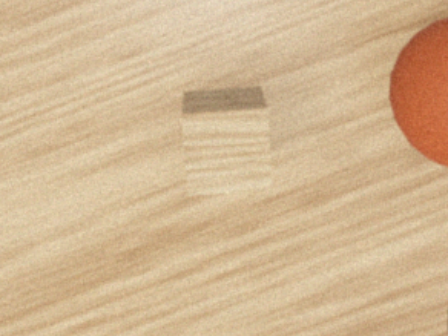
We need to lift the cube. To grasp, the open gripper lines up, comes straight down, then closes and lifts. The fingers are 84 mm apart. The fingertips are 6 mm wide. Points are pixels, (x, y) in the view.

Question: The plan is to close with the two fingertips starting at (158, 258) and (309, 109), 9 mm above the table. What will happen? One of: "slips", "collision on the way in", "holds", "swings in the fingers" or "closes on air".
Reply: slips
